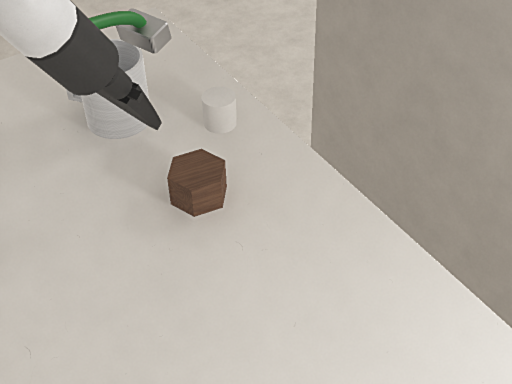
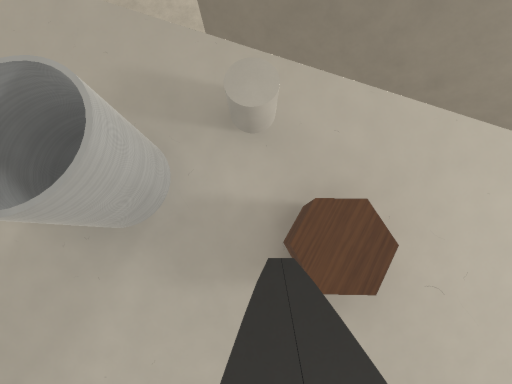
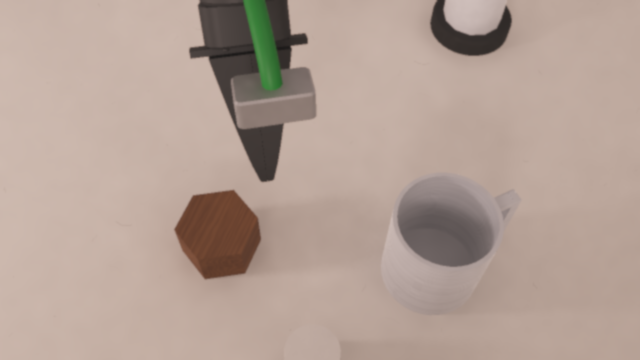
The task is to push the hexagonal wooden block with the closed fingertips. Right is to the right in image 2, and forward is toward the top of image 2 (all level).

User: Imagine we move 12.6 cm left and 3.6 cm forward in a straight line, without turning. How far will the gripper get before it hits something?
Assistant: About 10.6 cm
